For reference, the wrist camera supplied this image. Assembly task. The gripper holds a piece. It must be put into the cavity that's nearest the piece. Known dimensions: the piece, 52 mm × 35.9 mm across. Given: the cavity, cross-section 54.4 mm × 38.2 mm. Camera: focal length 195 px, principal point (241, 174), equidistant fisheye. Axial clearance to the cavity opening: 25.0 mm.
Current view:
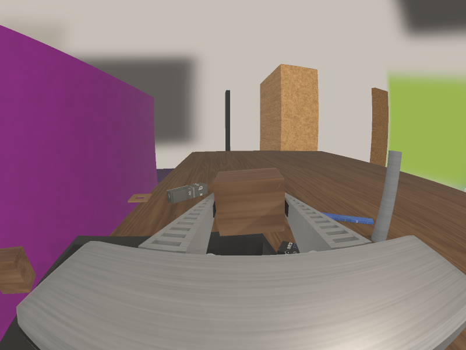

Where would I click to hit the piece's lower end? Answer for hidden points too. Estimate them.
(251, 224)
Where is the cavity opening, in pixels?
(240, 257)
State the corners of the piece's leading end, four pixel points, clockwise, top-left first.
(224, 217), (276, 213), (283, 231), (221, 236)
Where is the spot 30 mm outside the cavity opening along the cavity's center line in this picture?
(240, 227)
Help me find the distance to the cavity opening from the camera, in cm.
17.2 cm
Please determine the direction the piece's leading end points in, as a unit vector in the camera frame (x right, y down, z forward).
[0.08, 0.97, 0.25]
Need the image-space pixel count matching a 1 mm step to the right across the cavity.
1.2
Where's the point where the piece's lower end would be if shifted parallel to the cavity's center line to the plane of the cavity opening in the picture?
(250, 247)
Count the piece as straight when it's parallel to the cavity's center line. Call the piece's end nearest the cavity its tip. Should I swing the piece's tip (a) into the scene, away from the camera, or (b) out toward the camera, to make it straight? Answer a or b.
b
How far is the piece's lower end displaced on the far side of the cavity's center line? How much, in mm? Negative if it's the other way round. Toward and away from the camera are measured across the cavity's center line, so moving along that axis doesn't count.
16.7
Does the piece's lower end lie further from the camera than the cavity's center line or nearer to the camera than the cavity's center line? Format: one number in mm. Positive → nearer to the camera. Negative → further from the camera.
-16.7
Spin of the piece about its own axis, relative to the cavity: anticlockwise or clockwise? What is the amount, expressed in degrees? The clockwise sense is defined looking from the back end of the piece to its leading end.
14 degrees clockwise
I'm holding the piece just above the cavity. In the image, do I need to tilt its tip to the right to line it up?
No
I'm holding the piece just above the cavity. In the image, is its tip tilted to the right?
Yes
